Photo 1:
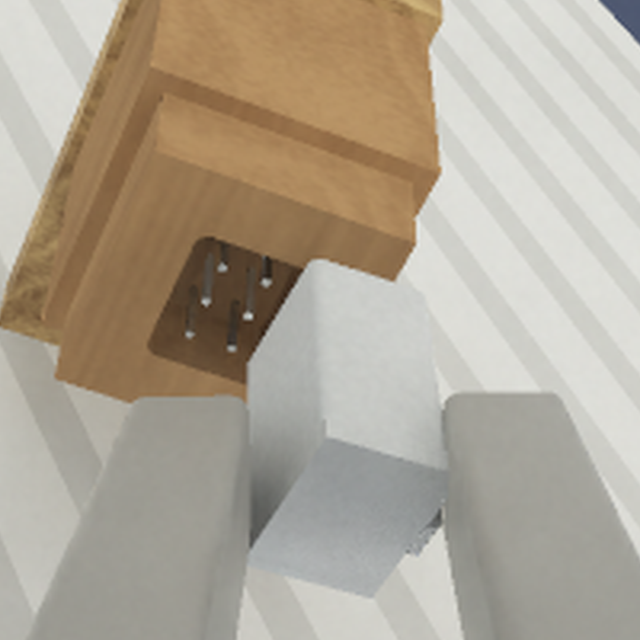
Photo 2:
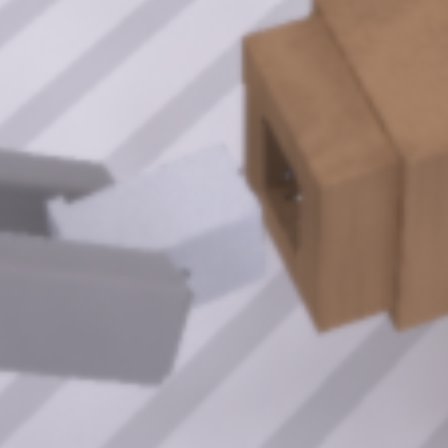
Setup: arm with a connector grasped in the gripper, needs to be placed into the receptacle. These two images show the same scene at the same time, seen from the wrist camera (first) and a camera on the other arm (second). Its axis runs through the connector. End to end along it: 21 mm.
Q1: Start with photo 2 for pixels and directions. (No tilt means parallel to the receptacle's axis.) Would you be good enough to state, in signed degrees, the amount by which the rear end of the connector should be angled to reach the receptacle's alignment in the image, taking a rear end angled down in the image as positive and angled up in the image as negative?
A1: -5°
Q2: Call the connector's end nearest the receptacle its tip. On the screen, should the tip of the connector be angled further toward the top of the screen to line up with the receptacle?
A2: No
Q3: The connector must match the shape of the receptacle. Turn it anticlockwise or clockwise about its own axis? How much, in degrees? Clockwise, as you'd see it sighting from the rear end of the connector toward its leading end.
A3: Anticlockwise, 2 degrees
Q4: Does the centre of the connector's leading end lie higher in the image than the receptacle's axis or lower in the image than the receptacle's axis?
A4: Lower
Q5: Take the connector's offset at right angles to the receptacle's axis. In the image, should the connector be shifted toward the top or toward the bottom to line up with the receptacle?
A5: Toward the top
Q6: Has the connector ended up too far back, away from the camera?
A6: No
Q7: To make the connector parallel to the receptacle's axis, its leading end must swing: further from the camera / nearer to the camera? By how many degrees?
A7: 0 degrees
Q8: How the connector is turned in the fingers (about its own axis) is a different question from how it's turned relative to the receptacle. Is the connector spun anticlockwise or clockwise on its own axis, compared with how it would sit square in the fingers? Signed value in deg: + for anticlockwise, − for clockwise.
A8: -26
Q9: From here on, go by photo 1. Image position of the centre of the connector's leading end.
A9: [335, 330]
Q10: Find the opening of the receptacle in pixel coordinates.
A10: [229, 313]
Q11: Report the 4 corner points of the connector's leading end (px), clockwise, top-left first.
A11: [312, 253], [430, 292], [356, 401], [243, 367]
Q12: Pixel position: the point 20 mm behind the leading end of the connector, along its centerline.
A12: [349, 508]
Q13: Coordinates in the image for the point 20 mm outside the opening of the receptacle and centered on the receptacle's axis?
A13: [218, 466]
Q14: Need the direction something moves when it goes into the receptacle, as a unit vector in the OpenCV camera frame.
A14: [0.02, -0.61, 0.79]
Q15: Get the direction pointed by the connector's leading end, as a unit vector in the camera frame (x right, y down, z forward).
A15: [-0.03, -0.66, 0.75]
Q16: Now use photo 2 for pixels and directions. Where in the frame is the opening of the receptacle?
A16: [280, 186]
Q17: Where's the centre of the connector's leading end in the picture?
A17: [244, 209]
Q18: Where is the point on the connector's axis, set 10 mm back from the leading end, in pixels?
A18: [164, 243]
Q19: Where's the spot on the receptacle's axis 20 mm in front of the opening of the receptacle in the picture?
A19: [121, 236]
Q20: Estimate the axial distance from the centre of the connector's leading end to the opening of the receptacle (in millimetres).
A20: 7 mm
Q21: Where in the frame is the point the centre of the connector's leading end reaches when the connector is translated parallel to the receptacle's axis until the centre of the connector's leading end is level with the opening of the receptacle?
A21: [303, 190]
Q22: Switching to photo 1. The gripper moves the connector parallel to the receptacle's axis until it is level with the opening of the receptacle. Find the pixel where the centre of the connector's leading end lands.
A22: [334, 278]
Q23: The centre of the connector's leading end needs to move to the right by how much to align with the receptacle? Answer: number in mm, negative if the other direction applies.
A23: -9
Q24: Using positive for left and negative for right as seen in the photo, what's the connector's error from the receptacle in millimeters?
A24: -9 mm
